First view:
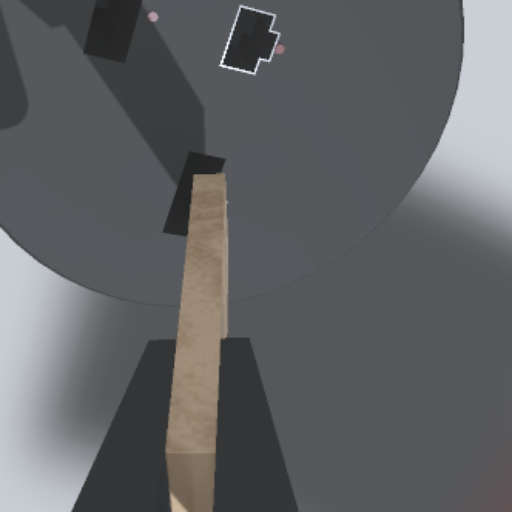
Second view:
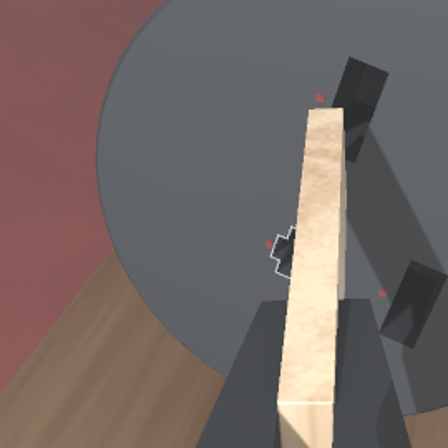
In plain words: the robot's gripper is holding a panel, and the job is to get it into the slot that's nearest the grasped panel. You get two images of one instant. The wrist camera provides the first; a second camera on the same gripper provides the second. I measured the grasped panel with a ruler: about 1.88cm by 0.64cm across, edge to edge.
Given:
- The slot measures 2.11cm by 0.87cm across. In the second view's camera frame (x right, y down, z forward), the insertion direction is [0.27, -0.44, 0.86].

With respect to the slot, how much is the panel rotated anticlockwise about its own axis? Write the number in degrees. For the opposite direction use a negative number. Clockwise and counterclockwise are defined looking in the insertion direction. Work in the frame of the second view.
21
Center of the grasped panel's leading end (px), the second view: (328, 153)
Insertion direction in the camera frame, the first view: [-0.19, -0.58, 0.79]
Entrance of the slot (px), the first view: (193, 196)
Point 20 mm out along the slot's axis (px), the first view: (211, 243)

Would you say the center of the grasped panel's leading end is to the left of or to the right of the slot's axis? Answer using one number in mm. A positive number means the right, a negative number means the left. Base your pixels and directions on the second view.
-1.1
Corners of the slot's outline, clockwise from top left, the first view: (189, 151), (226, 158), (197, 238), (162, 232)
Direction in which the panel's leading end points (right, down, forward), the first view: [0.04, -0.52, 0.85]
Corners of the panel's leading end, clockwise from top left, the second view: (309, 108), (342, 107), (346, 195), (314, 196)
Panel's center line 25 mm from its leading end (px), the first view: (208, 275)
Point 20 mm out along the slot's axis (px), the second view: (327, 144)
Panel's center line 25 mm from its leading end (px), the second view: (324, 217)

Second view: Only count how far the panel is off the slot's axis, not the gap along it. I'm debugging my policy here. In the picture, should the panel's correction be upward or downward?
Upward

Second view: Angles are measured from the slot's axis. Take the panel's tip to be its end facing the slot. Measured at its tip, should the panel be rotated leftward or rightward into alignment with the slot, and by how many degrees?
Rightward, 13°

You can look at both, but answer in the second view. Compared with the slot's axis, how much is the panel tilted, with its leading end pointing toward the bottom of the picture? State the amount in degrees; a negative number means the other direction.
-5

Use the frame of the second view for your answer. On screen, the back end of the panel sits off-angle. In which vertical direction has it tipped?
Down
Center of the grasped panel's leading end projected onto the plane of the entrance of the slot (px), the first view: (198, 181)
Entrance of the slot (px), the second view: (352, 111)
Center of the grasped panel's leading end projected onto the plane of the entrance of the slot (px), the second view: (346, 128)

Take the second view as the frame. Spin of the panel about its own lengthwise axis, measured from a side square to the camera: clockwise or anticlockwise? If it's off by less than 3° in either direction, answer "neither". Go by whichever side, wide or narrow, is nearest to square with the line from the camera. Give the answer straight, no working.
Anticlockwise
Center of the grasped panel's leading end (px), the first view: (211, 215)

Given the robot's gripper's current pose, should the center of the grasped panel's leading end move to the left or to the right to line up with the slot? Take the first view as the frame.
Left

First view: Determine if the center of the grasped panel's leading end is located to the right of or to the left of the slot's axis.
Right
